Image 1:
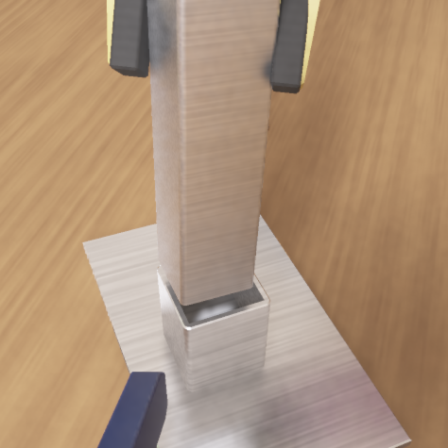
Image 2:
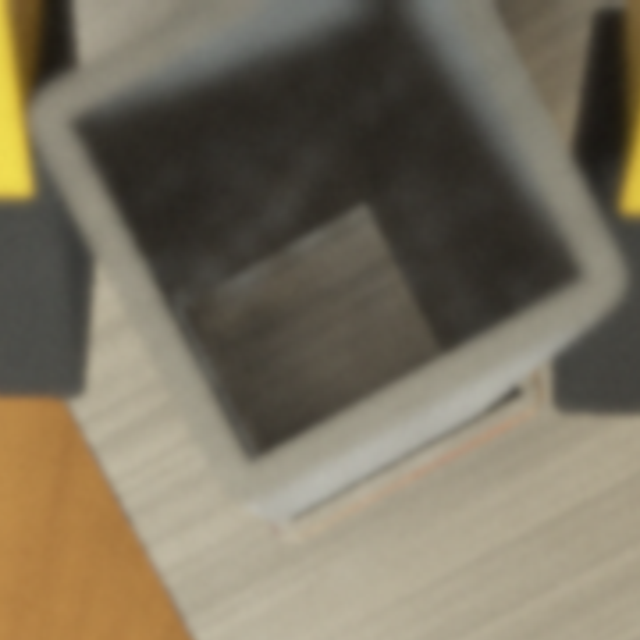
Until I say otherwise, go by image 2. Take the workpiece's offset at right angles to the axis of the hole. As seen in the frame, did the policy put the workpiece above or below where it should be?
Below
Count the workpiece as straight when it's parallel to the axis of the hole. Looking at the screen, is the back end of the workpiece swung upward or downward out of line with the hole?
upward
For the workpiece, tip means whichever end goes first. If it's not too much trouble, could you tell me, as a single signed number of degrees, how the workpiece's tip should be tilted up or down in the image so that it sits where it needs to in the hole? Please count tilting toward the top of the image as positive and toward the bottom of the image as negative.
+4°
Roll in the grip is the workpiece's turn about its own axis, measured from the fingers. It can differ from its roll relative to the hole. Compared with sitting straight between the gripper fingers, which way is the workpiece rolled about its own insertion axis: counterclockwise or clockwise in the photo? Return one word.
counterclockwise
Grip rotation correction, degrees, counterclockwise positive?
-30°
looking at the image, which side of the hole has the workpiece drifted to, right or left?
left
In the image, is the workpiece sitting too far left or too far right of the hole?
Left
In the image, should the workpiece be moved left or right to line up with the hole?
Right
